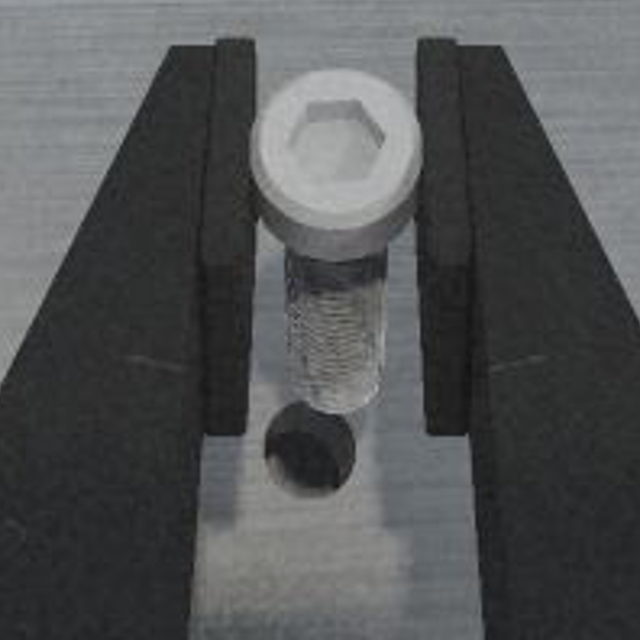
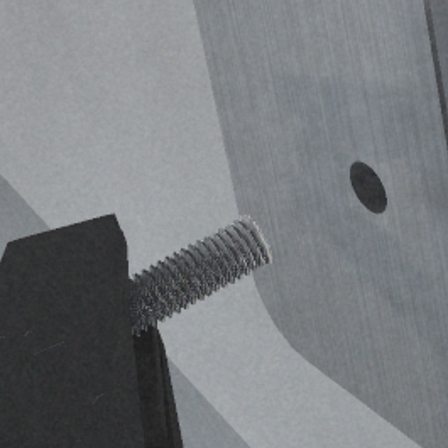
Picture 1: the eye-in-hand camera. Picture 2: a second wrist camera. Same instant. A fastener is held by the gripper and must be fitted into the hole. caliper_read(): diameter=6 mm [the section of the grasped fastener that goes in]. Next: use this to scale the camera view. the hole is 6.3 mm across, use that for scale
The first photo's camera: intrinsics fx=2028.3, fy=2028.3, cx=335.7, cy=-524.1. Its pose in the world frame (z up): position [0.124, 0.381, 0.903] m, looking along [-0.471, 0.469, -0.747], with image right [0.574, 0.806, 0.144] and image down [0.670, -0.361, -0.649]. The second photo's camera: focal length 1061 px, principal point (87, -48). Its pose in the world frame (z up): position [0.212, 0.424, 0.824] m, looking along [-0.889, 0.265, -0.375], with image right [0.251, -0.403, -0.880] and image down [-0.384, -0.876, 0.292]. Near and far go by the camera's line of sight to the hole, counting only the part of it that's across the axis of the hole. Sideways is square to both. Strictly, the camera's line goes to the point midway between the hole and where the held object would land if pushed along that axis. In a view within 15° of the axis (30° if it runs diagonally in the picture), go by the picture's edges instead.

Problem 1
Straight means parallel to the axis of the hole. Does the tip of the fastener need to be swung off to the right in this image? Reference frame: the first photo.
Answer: No.

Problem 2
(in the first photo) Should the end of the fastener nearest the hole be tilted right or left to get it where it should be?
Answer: left

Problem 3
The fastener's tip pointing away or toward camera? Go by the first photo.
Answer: toward

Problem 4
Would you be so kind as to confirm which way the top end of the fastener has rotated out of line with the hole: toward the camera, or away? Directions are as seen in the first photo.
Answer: Away

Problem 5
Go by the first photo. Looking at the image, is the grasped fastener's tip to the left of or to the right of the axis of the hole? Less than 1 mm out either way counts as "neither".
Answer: neither

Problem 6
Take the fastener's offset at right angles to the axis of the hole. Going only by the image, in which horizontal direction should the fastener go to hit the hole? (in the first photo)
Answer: Rightward

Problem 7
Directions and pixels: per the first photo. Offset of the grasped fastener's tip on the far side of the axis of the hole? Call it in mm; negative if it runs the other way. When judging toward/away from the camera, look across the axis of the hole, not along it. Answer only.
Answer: 0.5
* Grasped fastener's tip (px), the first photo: (336, 367)
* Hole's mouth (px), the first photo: (309, 449)
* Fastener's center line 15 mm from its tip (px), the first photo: (336, 251)
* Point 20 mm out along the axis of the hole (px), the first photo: (354, 352)
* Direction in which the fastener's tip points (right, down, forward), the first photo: [0.00, 0.74, 0.68]
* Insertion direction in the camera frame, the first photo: [-0.14, 0.65, 0.75]
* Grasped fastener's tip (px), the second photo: (258, 238)
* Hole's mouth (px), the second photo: (367, 187)
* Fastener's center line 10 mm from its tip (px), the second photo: (179, 281)
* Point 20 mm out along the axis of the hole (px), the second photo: (221, 257)
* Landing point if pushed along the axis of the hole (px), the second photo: (364, 187)
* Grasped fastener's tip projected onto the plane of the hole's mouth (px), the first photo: (304, 437)
